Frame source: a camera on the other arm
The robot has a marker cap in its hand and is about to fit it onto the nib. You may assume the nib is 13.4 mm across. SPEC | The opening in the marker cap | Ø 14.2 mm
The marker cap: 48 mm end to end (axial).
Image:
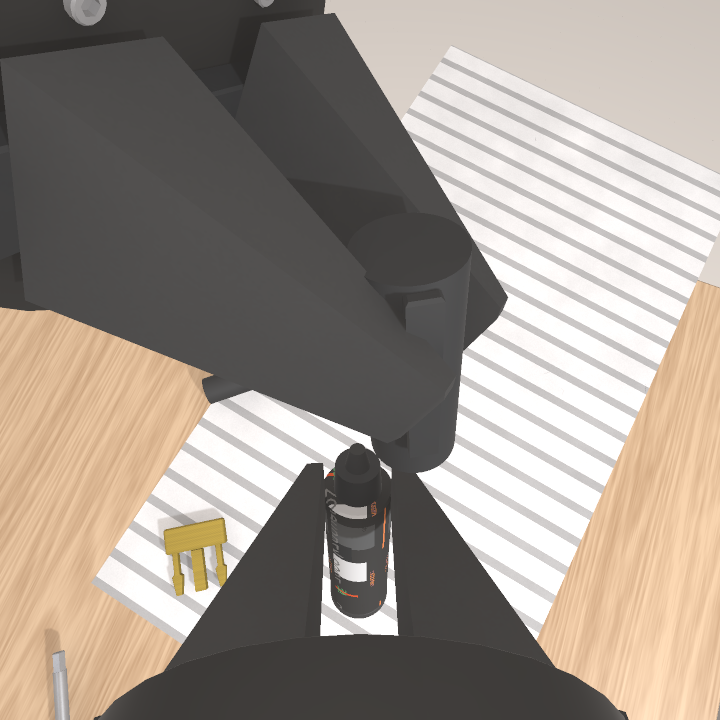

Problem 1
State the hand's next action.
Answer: Swing the marker cap's rear end 4° right and 7° away from the camera, pivoting on its leading end. Shift the marker cap 12.7 mm left and 11.5 mm away from the camera. Then guide it straight on.

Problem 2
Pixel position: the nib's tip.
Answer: [357, 449]

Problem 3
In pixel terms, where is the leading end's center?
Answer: [412, 436]

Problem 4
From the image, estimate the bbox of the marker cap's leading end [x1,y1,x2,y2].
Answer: [371, 403, 454, 473]

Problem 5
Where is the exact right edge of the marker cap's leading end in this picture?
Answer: [454, 437]

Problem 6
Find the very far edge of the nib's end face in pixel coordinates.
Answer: [358, 443]

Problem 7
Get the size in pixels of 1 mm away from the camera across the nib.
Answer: 3.1

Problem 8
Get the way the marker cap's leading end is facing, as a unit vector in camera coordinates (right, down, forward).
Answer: [0.09, 0.67, 0.74]

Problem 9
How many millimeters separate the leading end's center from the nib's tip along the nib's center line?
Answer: 18.7 mm

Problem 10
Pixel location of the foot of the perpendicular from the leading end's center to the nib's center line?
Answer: [356, 396]

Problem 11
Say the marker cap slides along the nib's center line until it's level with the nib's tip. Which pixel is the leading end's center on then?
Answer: [407, 489]

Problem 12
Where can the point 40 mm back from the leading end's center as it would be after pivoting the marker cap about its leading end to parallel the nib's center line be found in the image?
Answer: [428, 272]
